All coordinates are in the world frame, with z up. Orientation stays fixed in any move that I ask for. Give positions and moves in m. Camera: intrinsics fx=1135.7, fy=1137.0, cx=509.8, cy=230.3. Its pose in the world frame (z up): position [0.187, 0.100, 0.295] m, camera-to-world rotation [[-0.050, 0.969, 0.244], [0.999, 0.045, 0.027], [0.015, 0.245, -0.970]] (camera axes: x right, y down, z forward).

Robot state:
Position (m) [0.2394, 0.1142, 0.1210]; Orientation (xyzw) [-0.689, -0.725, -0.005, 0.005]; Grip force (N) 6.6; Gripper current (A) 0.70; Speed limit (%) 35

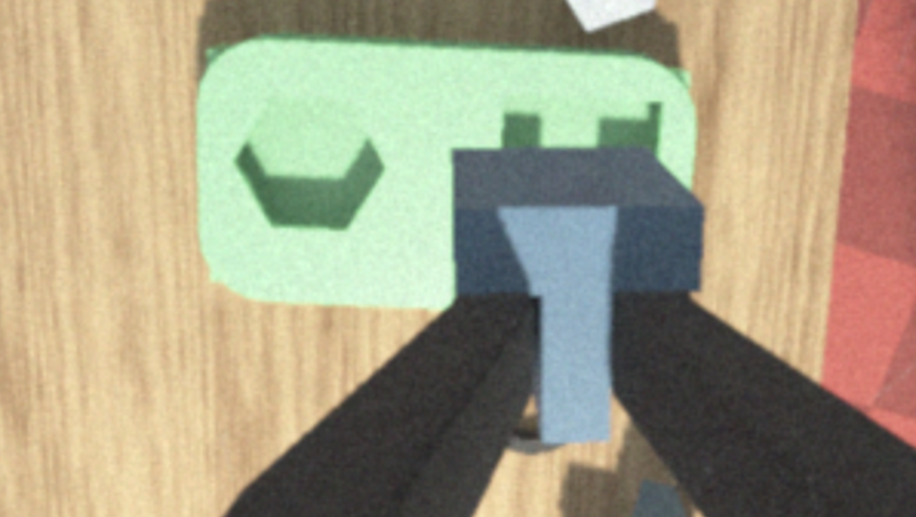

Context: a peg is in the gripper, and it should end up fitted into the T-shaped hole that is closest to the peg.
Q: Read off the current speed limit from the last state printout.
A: 35%
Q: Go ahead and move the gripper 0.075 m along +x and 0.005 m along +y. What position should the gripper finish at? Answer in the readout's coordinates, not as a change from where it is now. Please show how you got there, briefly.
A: Now at [0.2394, 0.1142, 0.1210]
Move by [0.0750, 0.0050, 0.0000]
x: 0.2394 + 0.0750 = 0.3144
y: 0.1142 + 0.0050 = 0.1192
z: 0.1210 + 0.0000 = 0.1210
Answer: [0.3144, 0.1192, 0.1210]
